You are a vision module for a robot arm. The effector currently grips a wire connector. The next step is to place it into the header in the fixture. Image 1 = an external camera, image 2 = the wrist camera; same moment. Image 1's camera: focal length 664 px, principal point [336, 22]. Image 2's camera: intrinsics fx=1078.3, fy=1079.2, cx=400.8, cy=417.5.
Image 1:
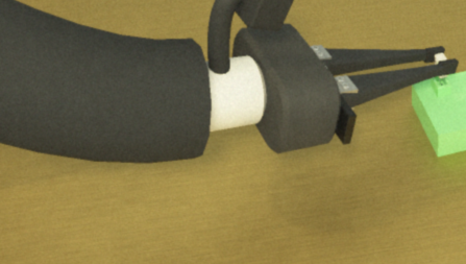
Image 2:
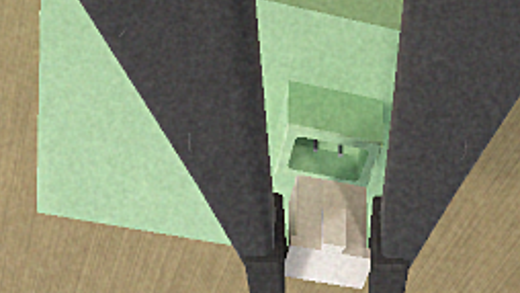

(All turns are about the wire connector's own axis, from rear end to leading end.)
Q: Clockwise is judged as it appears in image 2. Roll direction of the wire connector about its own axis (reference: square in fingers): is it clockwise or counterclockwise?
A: clockwise
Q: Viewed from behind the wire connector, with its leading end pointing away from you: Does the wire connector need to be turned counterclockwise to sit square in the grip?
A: yes
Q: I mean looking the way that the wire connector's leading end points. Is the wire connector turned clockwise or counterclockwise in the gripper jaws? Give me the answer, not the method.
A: clockwise
